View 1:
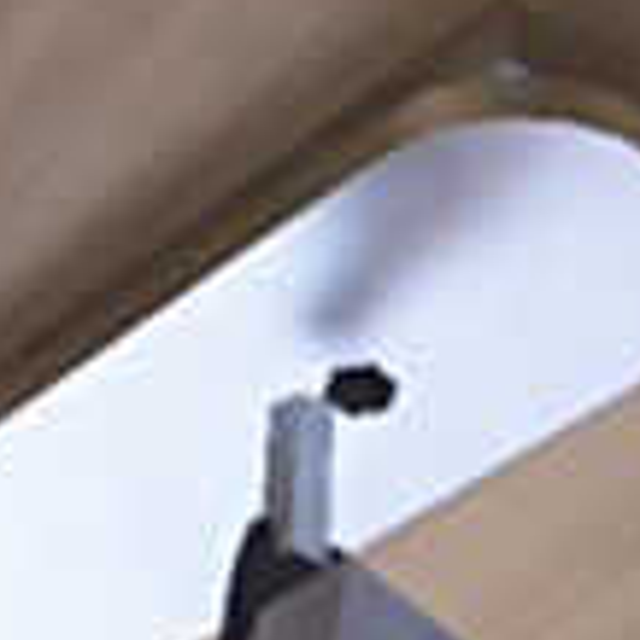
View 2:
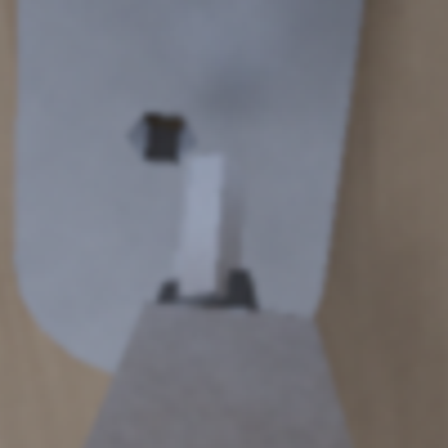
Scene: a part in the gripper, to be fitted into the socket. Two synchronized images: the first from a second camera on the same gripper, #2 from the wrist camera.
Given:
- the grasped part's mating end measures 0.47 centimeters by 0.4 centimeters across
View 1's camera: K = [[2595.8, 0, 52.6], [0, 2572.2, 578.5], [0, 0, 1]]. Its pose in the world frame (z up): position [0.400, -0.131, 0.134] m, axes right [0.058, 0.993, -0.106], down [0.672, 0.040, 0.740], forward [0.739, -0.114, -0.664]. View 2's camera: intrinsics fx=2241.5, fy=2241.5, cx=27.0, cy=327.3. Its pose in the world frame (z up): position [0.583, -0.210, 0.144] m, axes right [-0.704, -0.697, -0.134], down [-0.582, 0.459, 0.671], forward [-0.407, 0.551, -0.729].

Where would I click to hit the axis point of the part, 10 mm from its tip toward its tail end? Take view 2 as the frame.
[208, 270]
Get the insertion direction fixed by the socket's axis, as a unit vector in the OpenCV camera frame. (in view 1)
[0.11, -0.74, 0.66]
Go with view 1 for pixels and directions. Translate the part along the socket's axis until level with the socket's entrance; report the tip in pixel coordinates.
[304, 362]
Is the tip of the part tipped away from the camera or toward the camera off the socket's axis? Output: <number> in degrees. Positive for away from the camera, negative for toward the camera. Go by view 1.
3
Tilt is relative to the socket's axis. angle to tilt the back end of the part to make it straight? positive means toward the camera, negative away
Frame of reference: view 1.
-3°
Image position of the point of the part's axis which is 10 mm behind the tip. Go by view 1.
[295, 525]
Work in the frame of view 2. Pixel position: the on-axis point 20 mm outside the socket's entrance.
[135, 318]
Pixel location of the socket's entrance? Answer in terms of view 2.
[161, 138]
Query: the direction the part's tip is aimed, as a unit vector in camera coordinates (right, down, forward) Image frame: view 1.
[0.10, -0.70, 0.70]
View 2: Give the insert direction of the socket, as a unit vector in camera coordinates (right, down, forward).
[0.13, -0.67, 0.73]
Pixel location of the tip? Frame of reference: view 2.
[214, 175]
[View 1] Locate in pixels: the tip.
[301, 416]
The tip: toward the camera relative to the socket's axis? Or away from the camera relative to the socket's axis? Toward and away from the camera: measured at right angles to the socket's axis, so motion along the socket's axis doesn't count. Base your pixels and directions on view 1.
Toward
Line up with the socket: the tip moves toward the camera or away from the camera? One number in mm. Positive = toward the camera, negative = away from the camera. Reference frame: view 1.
-2
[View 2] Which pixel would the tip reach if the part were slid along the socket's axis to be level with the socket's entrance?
[219, 133]
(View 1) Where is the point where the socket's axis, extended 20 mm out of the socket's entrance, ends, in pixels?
[351, 621]
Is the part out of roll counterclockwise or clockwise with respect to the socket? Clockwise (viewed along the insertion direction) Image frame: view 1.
Counterclockwise
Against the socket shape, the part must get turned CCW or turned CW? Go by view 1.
CW
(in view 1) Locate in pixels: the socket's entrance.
[360, 390]
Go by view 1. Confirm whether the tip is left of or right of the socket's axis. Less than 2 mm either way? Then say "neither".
Left
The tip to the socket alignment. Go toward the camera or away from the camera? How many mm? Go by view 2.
1 mm away
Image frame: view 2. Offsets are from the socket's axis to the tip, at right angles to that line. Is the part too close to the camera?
Yes.
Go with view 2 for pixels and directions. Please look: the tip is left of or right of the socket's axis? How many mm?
4 mm right
